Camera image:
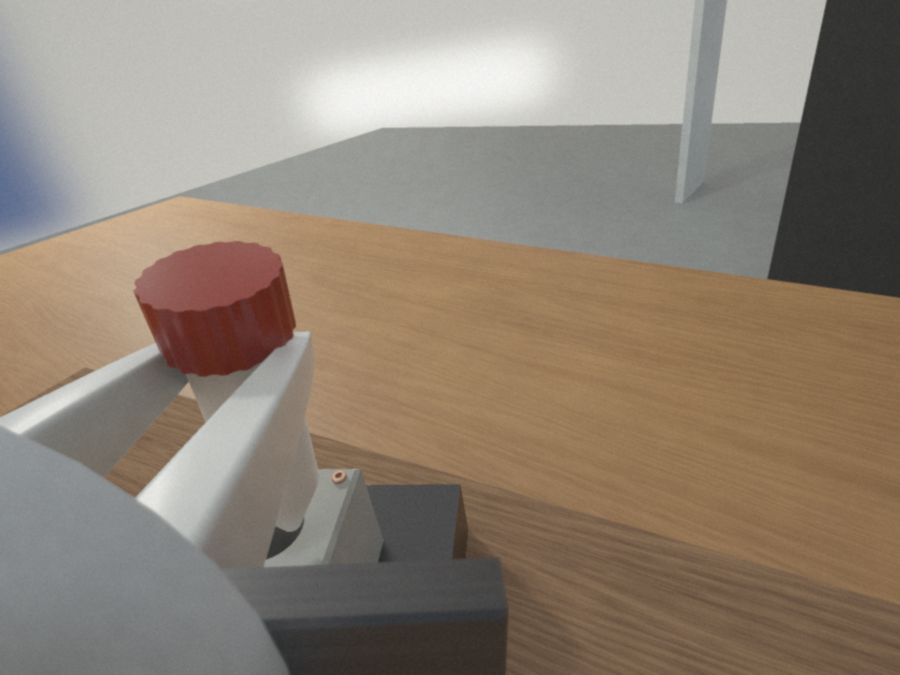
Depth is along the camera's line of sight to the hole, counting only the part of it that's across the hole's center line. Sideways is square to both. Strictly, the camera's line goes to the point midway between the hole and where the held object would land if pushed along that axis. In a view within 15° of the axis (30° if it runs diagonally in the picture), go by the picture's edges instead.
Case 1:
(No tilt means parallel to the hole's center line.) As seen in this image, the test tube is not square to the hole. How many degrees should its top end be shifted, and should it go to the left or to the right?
3.2 degrees, to the left

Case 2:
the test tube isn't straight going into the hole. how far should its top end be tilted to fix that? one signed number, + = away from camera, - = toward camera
+9.2°

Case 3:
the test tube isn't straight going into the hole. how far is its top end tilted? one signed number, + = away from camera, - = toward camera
-9.2°

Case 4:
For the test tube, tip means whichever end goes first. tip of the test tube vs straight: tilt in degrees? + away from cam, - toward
+9.2°

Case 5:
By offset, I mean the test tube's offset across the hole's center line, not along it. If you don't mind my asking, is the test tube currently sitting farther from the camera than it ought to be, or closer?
closer

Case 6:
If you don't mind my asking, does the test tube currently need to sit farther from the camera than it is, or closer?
farther

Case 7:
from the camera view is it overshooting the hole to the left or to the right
to the right
